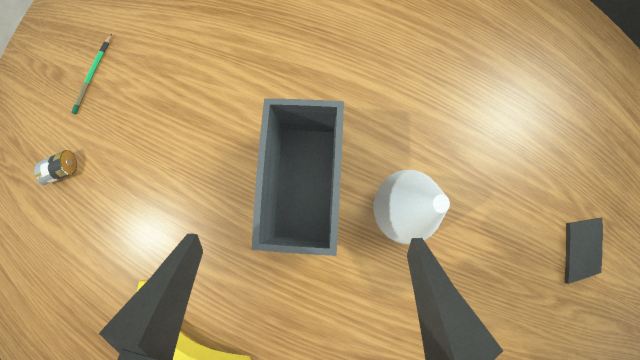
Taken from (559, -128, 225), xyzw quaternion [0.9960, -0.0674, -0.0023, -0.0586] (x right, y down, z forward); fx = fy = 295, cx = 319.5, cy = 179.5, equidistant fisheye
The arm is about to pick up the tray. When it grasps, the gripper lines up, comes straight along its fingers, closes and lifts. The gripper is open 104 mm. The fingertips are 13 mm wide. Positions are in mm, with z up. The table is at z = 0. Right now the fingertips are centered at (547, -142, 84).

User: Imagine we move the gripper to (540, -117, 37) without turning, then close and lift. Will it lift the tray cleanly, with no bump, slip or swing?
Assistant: Yes.

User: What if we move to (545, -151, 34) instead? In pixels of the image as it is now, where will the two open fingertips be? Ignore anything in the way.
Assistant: (230, 249) and (387, 252)

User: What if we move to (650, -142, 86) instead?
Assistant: (407, 215) and (561, 210)

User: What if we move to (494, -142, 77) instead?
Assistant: (128, 246) and (302, 260)

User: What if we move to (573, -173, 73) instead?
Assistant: (262, 293) and (453, 289)

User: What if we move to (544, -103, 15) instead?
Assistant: (229, 182) and (371, 183)

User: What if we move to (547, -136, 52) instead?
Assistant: (220, 228) and (392, 231)

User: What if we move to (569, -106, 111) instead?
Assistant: (214, 155) and (462, 158)

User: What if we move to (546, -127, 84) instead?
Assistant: (195, 212) and (403, 216)
